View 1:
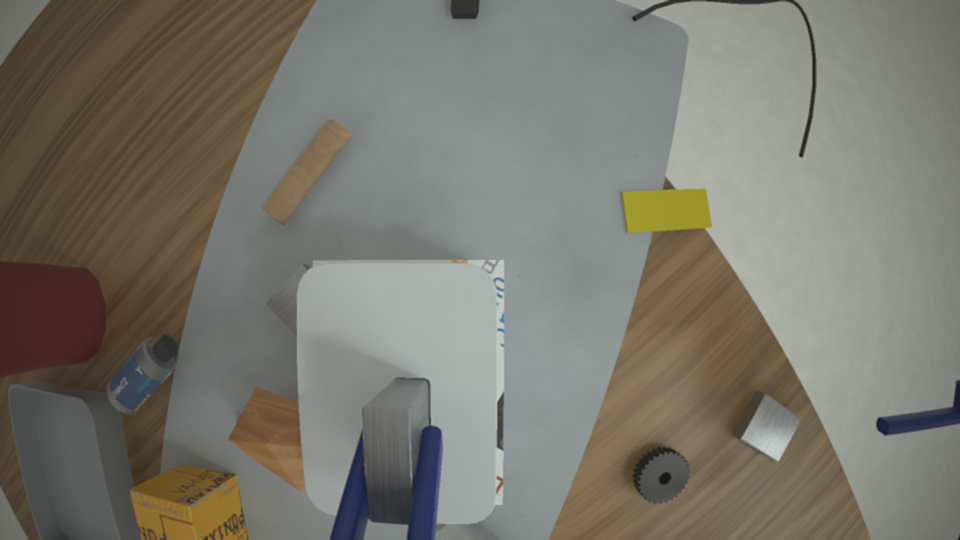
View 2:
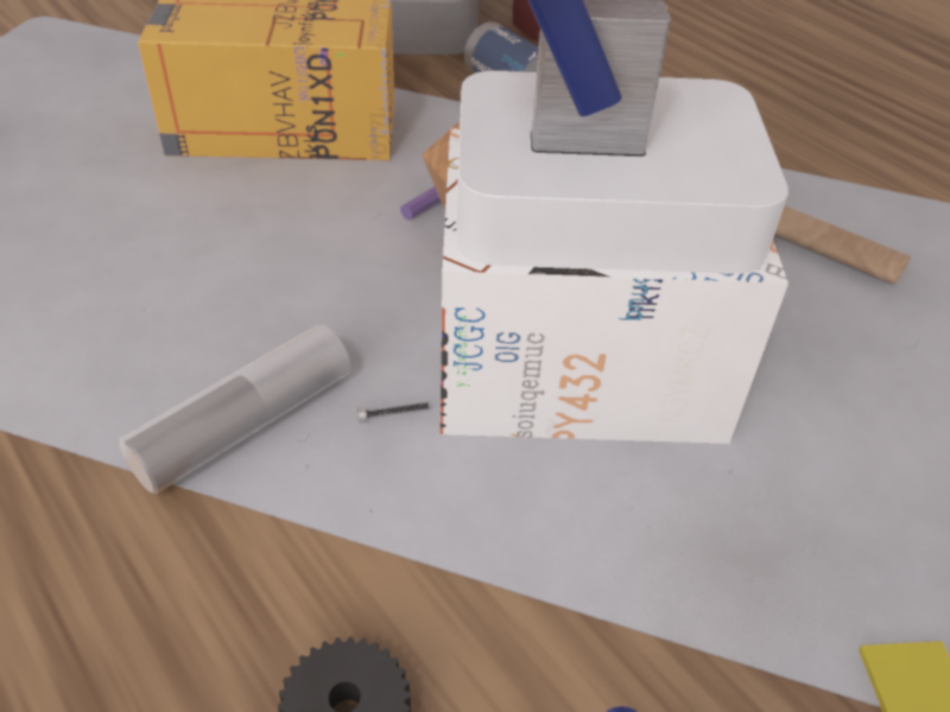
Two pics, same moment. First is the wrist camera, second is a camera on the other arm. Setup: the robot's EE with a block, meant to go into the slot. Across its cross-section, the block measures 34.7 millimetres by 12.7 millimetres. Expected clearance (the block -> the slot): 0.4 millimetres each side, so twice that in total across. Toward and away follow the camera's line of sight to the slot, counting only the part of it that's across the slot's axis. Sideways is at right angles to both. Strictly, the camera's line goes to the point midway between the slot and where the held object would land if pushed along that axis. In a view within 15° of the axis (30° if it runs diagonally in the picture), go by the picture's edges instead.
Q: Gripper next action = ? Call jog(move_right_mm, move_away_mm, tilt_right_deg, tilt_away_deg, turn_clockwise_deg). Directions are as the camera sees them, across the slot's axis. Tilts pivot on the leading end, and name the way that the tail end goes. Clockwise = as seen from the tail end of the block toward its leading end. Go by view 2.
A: jog(0.1, -0.3, 0, 0, 0)

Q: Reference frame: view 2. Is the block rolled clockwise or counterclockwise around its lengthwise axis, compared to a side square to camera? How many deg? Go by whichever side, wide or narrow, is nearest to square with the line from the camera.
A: 9 degrees counterclockwise

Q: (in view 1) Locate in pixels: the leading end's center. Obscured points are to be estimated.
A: (411, 426)

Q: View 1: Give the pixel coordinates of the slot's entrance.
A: (412, 426)

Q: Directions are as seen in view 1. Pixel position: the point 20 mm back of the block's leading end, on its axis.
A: (401, 443)

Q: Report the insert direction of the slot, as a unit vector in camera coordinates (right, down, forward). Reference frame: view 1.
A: [0.00, 0.08, 1.00]

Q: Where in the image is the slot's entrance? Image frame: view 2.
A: (587, 142)

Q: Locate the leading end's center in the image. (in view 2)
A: (587, 141)

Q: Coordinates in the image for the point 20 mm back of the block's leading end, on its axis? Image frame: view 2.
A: (595, 82)

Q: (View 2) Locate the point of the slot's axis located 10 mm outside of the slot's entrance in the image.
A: (591, 114)

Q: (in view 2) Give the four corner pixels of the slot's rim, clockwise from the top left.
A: (529, 129), (642, 133), (647, 157), (531, 152)

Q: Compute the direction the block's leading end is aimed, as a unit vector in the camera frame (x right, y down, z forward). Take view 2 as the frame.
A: [-0.03, 0.70, 0.72]

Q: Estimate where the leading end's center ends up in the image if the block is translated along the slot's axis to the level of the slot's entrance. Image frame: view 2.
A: (587, 142)

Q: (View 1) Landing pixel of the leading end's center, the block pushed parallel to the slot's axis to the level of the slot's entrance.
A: (411, 426)
